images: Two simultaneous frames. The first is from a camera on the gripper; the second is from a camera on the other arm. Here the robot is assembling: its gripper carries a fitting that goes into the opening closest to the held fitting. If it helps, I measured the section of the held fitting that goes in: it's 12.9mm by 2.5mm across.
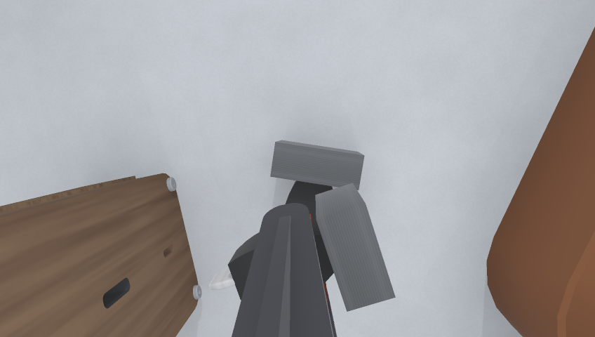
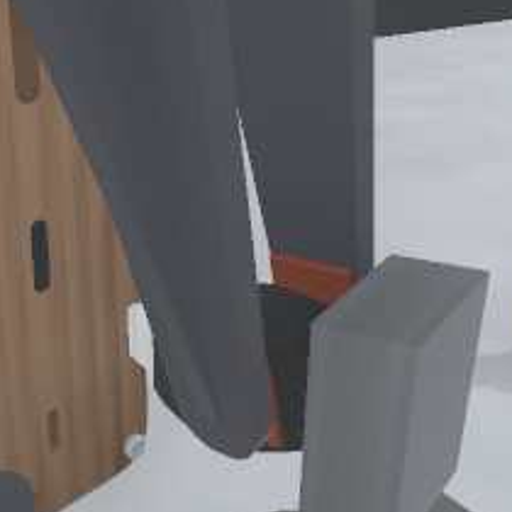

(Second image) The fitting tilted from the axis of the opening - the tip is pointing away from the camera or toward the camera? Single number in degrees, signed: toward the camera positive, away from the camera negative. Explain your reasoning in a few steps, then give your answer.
If it were straight, the fitting would be seen about 53° from end-on
It's seen about 59° from end-on
Its tail end leans 59 - 53 = 6° away from the camera, so its tip points toward the camera
Answer: +6
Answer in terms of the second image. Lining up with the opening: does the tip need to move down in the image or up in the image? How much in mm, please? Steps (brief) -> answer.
Tip at (131, 330), opening at (40, 256)
Gap along the axis ≈ 26.5 mm
Pushed straight in, it lands at (27, 293)
Its miss has a component of 39.3 px down in the image
Scale that way ≈ 5.19 px/mm
Offset = 39.3 / 5.19 = 7.6 mm
Answer: up, 7.6 mm
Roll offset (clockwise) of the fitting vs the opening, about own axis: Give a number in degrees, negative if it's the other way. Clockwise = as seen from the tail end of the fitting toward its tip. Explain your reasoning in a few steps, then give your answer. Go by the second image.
Across its tip, its midline runs from (130, 305) to (132, 354)
Matched to the opening, that would run from (131, 305) to (132, 354)
So it's rolled about 1° counterclockwise
Answer: -1
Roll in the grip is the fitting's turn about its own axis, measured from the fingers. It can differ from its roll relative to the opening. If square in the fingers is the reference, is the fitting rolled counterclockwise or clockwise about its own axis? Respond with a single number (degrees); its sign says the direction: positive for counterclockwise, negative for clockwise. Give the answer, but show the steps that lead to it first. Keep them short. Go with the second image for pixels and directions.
Across its tip, its midline runs from (130, 305) to (132, 354)
Square in the fingers, that would run from (126, 309) to (136, 350)
So it's rolled about 16° clockwise
Answer: -16
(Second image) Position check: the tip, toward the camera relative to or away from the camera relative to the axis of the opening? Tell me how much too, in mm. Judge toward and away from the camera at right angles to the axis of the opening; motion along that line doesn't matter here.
toward, 0.3 mm
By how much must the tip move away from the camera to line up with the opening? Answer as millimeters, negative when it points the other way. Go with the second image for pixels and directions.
+0.3
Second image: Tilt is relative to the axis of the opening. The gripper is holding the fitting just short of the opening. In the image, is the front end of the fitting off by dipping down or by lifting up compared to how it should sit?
down
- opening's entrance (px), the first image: (117, 292)
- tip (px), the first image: (213, 281)
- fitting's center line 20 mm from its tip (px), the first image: (275, 262)
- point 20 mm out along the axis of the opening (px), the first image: (182, 280)
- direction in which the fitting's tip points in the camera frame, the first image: [-0.95, 0.31, 0.08]
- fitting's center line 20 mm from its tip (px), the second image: (238, 360)
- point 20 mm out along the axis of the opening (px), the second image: (118, 280)
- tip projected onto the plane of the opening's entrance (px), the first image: (131, 296)
